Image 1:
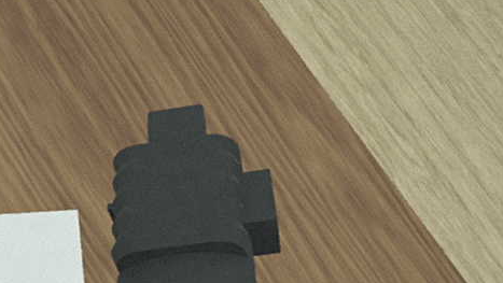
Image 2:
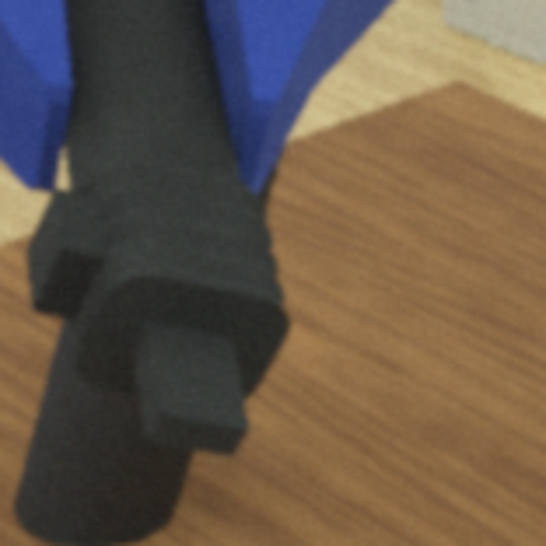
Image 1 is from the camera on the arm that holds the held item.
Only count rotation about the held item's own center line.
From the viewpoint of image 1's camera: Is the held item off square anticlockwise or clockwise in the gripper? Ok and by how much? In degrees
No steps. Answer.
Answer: 12° anticlockwise

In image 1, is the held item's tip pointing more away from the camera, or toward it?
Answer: Away

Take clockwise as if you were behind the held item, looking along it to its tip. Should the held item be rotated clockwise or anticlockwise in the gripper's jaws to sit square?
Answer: Clockwise

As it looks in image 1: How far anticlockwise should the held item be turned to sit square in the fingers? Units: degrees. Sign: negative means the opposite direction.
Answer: -12

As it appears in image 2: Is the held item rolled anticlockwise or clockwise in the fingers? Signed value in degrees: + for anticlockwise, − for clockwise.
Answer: -12
